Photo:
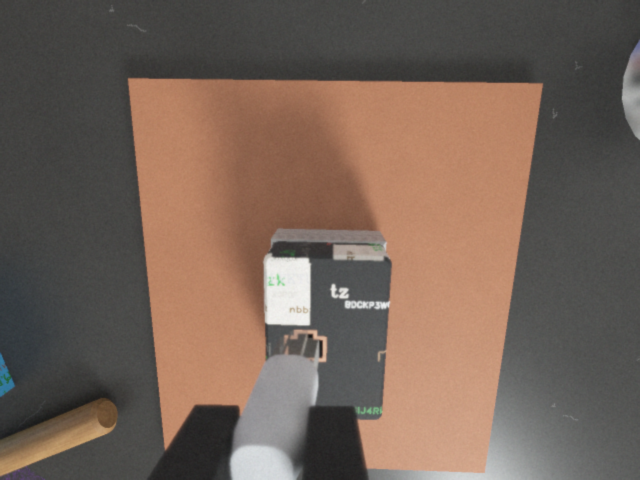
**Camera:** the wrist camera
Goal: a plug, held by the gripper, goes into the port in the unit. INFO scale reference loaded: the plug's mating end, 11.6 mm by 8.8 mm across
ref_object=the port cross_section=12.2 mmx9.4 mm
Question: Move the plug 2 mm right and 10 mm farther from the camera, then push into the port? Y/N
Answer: No. Tilt the plug's back end 4° right, pivoting on its tip. Then make that move, and push it straight in.
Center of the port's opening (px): (305, 348)
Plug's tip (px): (299, 347)
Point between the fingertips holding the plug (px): (274, 428)
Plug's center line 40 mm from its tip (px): (266, 456)
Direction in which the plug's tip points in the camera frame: [0.10, -0.24, 0.97]
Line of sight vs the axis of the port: 30°
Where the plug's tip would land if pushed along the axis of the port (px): (304, 320)
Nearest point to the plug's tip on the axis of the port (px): (301, 379)
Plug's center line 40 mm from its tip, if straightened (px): (281, 457)
